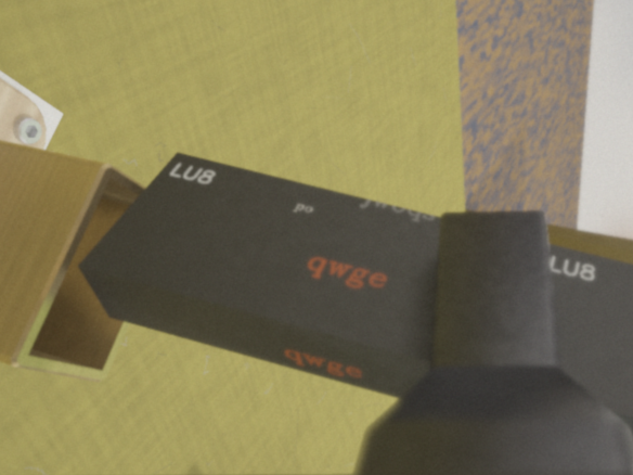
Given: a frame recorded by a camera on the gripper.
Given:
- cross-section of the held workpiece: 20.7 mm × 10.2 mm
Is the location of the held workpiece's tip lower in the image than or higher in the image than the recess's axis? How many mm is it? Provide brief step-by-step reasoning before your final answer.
Tip at [144, 232], recess at [106, 277]
Gap along the axis ≈ 3.0 mm
Pushed straight in, it lands at [125, 227]
Its miss has a component of 53.4 px toward the top of the picture
Scale that way ≈ 7.8 px/mm
Offset = 53.4 / 7.8 = 6.8 mm
Final answer: Higher, 6.8 mm
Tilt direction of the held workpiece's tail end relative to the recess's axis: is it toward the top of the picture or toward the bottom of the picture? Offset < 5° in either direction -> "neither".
neither
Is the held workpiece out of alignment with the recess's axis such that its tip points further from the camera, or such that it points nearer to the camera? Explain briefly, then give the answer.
If it were straight, the held workpiece would be seen about 50° from end-on
It's seen about 57° from end-on
Its tail end leans 57 - 50 = 7° further from the camera, so its tip points nearer to the camera
Final answer: Nearer
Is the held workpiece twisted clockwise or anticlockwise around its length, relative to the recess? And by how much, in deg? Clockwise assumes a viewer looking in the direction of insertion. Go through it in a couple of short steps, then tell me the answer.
Across its tip, its midline runs from [93, 292] to [186, 180]
Matched to the recess, that would run from [111, 308] to [174, 160]
So it's rolled about 25° clockwise
Final answer: Clockwise, 25°
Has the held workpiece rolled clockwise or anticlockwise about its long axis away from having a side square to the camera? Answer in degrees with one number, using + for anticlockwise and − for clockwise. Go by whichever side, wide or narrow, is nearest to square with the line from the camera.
-35
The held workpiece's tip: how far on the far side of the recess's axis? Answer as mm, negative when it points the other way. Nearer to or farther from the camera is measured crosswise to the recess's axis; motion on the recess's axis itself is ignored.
0.4
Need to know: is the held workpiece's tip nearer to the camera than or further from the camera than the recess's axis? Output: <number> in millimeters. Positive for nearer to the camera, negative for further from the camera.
-0.4
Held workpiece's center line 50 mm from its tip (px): [518, 330]
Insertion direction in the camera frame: [-0.95, -0.21, 0.23]
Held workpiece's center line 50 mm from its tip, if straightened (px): [515, 323]
